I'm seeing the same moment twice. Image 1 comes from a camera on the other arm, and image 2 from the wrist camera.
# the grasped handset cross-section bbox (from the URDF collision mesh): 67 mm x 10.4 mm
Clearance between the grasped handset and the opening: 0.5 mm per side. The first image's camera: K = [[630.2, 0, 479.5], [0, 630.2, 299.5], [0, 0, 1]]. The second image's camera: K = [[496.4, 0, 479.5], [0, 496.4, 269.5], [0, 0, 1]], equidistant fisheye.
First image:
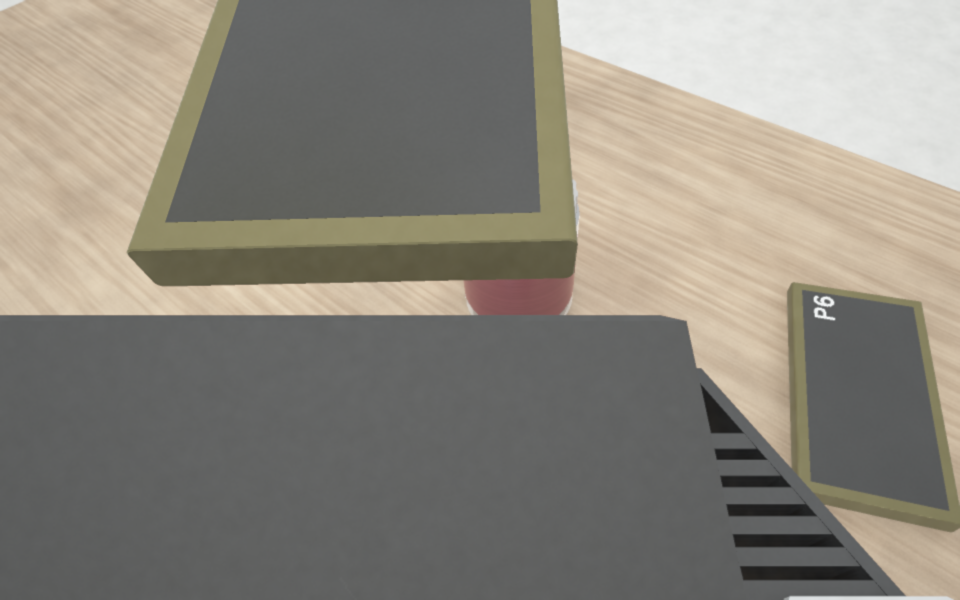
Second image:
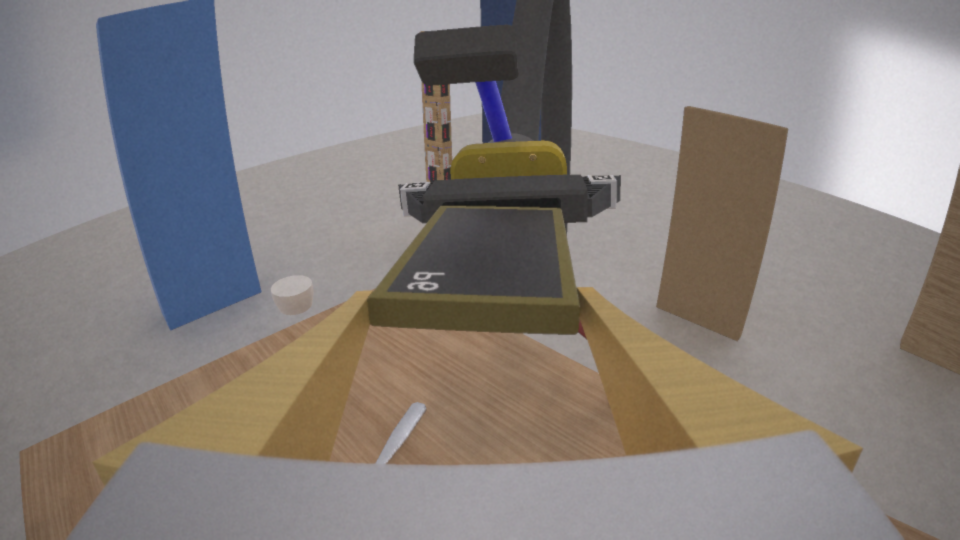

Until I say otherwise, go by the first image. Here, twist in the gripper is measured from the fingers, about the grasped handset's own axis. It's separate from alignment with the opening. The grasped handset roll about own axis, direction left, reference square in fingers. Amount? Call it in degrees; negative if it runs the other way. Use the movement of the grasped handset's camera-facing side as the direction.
0
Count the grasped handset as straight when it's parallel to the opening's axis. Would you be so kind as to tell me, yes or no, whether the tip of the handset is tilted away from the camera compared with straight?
Yes
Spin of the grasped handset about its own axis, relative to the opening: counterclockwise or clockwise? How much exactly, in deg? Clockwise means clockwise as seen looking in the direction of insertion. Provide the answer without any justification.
3° clockwise
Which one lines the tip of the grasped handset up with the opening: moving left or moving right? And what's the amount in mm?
0.0 mm
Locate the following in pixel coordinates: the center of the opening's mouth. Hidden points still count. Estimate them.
(343, 343)
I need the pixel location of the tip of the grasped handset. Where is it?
(353, 265)
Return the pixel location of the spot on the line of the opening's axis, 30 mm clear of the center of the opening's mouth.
(364, 186)
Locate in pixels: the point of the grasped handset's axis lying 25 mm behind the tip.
(370, 144)
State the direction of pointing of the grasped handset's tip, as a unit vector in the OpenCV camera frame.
[-0.01, 0.86, -0.51]
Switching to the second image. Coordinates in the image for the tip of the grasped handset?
(499, 216)
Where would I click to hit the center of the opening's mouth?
(501, 209)
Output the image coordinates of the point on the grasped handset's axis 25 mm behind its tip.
(496, 228)
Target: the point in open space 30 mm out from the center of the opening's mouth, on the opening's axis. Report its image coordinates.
(498, 226)
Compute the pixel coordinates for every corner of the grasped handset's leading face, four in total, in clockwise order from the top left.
(439, 205), (561, 208), (561, 226), (439, 224)
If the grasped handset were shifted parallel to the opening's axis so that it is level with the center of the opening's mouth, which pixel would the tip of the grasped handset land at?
(501, 208)
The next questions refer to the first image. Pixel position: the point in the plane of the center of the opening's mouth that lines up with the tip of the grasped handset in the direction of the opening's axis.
(343, 342)
